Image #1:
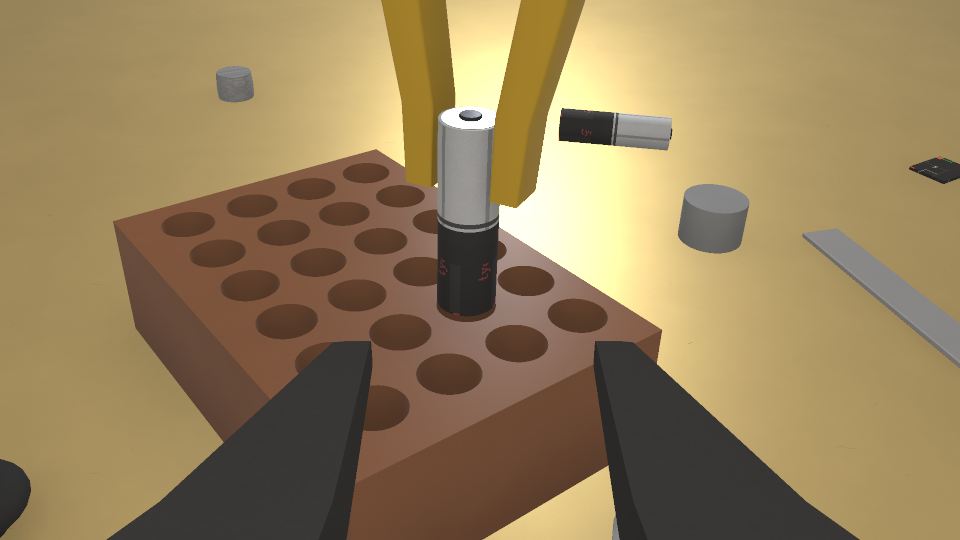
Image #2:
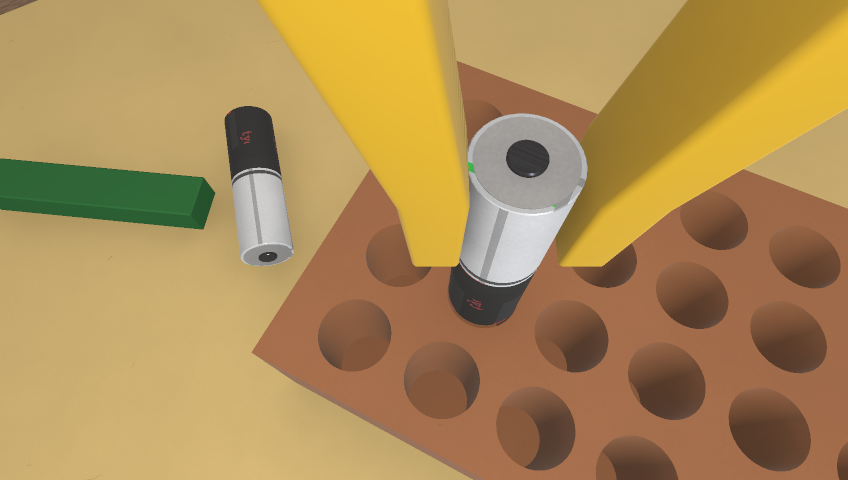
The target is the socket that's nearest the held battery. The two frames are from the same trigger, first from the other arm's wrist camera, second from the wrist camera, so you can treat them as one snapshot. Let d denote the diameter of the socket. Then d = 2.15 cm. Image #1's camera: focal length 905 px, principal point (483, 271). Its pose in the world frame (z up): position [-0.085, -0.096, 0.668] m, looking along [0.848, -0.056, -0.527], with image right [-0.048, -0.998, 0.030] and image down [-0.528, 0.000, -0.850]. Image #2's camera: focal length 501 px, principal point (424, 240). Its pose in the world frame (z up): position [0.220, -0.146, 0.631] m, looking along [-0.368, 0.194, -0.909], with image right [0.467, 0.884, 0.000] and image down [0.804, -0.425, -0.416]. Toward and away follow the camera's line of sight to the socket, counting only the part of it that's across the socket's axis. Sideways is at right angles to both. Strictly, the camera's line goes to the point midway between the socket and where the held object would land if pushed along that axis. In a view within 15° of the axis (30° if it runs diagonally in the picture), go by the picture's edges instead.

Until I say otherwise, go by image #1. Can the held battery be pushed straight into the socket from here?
Yes. It's lined up and straight, so slide it straight in.
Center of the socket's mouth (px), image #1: (466, 305)
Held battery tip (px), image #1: (466, 300)
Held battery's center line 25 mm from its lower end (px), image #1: (467, 240)
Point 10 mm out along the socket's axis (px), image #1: (466, 281)
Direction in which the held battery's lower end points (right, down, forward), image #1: [-0.03, 0.85, 0.53]
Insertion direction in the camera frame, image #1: [-0.03, 0.85, 0.53]
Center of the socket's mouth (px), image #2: (482, 293)
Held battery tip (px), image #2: (483, 291)
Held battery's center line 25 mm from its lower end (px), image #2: (493, 259)
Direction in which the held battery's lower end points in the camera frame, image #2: [0.00, 0.42, 0.91]
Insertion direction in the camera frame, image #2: [0.00, 0.42, 0.91]
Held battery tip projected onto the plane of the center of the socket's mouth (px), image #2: (482, 293)
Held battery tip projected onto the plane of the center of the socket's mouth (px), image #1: (466, 305)
